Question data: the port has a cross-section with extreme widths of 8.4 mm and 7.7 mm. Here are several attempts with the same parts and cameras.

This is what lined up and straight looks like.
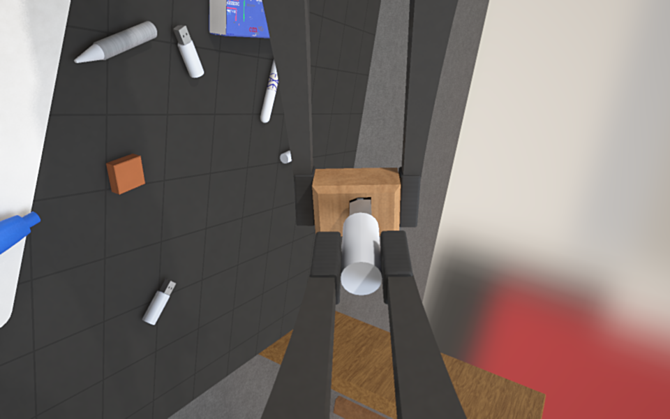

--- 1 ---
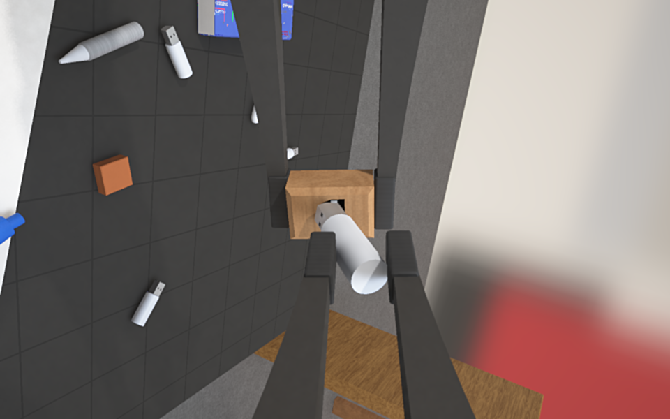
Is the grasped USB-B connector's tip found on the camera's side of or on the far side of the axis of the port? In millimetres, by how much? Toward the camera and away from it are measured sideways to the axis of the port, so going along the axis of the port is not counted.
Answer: 0 mm

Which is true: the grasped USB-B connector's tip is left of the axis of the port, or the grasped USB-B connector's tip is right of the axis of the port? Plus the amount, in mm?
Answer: left, 3 mm
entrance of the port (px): (334, 209)
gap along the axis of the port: 2 mm
